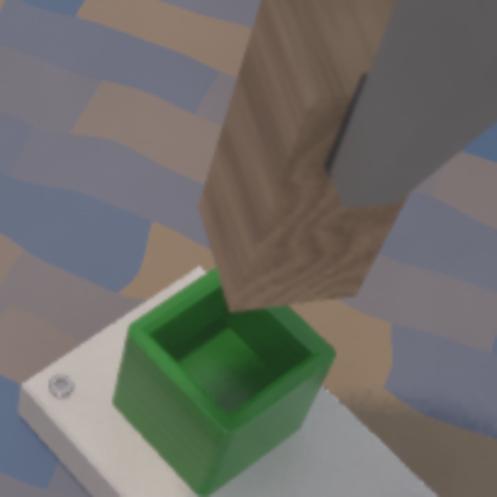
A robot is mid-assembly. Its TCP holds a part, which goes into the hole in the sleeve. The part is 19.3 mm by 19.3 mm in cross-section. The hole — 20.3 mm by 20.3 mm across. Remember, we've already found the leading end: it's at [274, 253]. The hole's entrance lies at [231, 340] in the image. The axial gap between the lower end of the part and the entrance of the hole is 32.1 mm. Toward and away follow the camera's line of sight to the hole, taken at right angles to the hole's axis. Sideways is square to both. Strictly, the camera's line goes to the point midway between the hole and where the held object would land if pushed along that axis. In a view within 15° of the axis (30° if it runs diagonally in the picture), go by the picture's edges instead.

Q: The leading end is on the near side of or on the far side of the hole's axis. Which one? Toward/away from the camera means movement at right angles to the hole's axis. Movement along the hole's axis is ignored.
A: Near side
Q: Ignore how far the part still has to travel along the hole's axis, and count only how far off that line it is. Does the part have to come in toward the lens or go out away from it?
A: out
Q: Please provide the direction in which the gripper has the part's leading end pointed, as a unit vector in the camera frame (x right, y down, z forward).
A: [-0.03, 0.50, 0.86]
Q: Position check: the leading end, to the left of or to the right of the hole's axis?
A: Right
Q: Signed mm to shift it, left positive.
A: 1.6 mm
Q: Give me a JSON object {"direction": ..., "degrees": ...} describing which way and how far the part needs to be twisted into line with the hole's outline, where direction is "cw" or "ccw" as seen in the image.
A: {"direction": "ccw", "degrees": 28}
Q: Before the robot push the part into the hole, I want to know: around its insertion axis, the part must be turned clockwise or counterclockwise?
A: Counterclockwise
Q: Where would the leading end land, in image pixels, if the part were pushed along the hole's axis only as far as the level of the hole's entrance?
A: [234, 362]
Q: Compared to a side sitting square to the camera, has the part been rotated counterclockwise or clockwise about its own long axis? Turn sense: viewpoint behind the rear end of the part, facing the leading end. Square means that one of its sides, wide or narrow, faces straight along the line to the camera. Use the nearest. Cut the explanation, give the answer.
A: Counterclockwise
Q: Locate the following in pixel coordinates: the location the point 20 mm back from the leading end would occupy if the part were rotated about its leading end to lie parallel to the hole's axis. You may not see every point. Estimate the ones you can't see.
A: [305, 168]
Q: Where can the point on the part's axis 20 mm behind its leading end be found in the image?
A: [308, 170]
